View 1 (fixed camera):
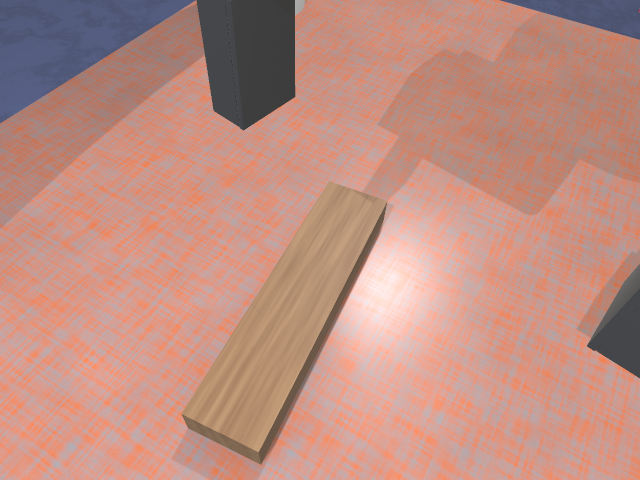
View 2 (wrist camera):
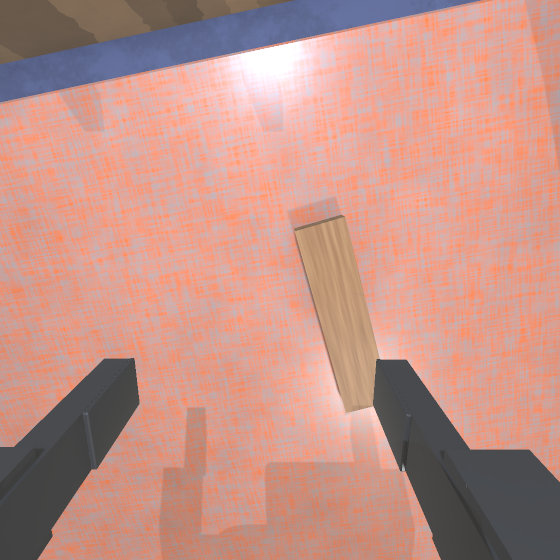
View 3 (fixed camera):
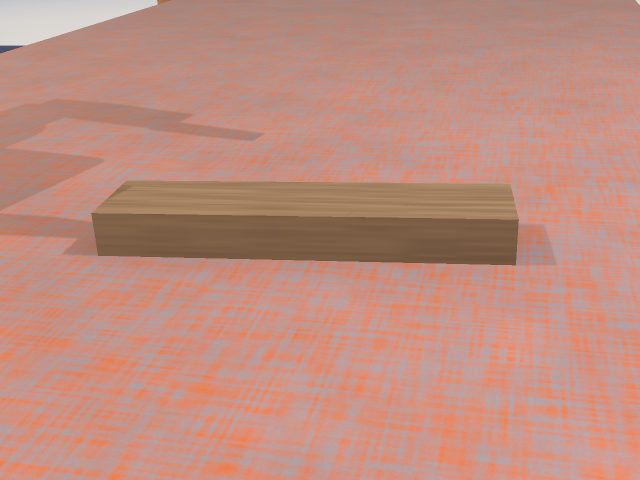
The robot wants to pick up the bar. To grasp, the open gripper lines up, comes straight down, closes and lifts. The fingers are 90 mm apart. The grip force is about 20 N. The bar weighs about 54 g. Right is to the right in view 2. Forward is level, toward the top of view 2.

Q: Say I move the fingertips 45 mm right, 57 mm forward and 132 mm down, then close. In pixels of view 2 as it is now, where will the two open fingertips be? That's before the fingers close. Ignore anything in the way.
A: (267, 206) and (397, 207)

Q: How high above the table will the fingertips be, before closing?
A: 9 mm

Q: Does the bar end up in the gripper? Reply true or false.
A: false
